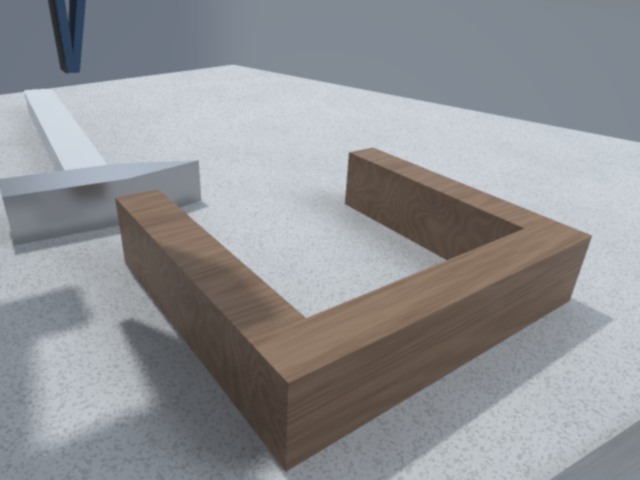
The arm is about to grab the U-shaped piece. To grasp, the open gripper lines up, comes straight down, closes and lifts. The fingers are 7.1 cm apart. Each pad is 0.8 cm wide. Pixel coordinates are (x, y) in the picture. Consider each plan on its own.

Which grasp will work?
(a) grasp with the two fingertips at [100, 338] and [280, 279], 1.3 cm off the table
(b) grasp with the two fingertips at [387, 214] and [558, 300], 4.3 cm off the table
(a)

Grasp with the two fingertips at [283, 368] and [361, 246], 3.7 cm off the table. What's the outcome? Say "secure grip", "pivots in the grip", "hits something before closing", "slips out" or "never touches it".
never touches it

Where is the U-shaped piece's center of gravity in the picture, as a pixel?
[371, 266]

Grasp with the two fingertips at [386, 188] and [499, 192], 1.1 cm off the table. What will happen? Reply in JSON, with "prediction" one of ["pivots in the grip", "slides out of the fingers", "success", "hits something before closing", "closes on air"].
{"prediction": "hits something before closing"}
